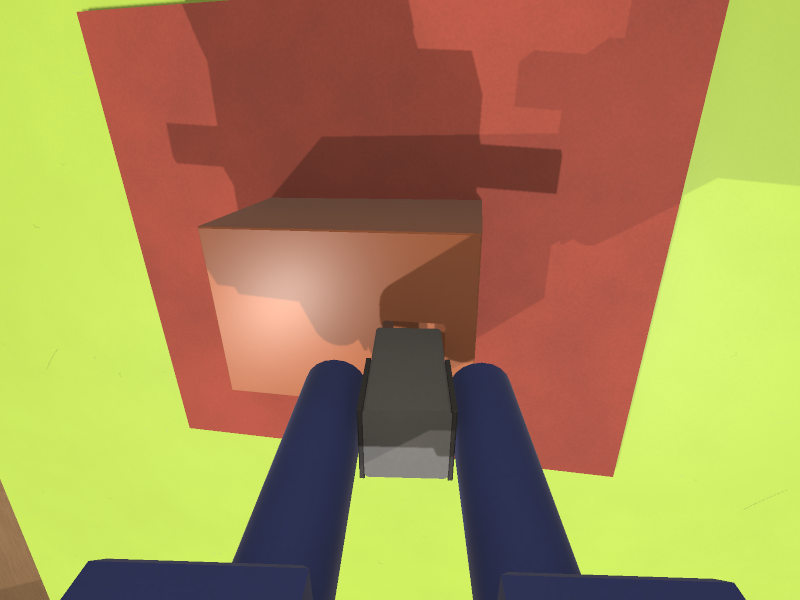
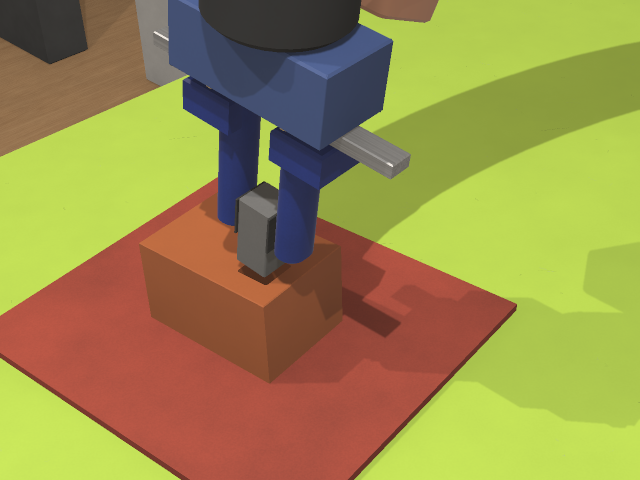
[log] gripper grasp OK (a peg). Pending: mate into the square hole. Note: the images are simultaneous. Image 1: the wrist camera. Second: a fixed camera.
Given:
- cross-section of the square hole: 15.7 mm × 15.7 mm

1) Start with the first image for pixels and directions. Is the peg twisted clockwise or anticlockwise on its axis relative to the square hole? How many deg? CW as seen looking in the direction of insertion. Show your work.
Across its tip, its midline runs from (376, 355) to (439, 356)
Matched to the square hole, that would run from (376, 356) to (439, 356)
So it's rolled about 1° clockwise
Answer: Clockwise, 1 deg
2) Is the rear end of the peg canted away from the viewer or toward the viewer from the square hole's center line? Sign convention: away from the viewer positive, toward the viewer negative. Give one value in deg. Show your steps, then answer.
If it were straight, the peg would be seen about 32° from end-on
It's seen about 31° from end-on
Its rear end leans 32 - 31 = 1° toward the viewer, so its tip points away from the viewer
Answer: -1
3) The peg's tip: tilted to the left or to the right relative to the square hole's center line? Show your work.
Tip at (408, 356)
30 mm back along its center line: (406, 443)
If it were straight, that would be at (382, 441)
The difference has a component of 24.0 px to the right
At about 5.57 px/mm, that's 24.0 / 5.57 = 4.3 mm
Its rear end leans asin(4.3 / 30) = 8° that way, so its tip points to the left
Answer: Left
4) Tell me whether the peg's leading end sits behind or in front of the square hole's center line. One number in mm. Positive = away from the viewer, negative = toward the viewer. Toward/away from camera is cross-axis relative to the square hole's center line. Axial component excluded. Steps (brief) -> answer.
The first image: tip at (408, 356), square hole at (413, 350)
The second image: tip at (263, 258), square hole at (264, 268)
Let g be the gap along the axis, d the offset away from the first image's camera, and s the offset to the right in the first image
s ≈ -0.9 mm
In the first image it looks 1.9 mm out along the axis: 0.52 g + 0.86 d + 0.01 s = 1.9
In the second image it looks 3.9 mm out along the axis: 0.79 g - 0.32 d - 0.52 s = 3.9
Solving: g = 4.2 mm, d = -0.3 mm
Answer: -0.3
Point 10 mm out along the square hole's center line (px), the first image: (407, 371)
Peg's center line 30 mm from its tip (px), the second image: (267, 200)
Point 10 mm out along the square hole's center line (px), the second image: (262, 248)
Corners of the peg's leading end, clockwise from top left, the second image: (235, 258), (262, 240), (290, 259), (264, 277)
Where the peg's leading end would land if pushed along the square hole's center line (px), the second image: (263, 267)
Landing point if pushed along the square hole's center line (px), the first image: (410, 347)
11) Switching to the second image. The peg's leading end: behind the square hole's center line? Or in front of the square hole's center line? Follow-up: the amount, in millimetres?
Behind, 0.9 mm
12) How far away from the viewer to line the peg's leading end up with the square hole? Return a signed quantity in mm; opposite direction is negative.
-0.9
